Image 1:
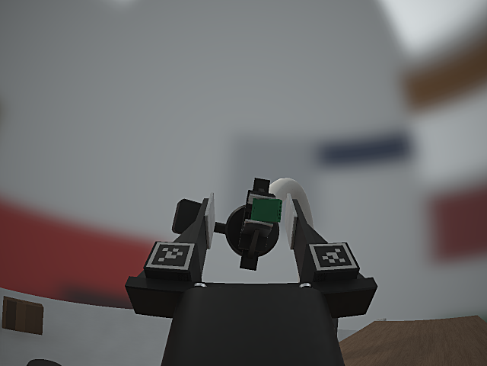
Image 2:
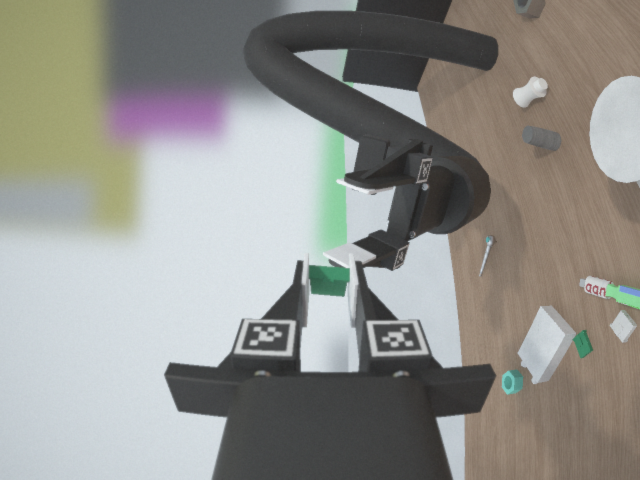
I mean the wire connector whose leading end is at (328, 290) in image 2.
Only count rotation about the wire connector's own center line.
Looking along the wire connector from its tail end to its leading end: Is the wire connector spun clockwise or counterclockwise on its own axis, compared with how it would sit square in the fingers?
clockwise
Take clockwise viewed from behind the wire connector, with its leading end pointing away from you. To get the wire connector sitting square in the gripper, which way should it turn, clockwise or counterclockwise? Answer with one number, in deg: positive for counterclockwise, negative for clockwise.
5
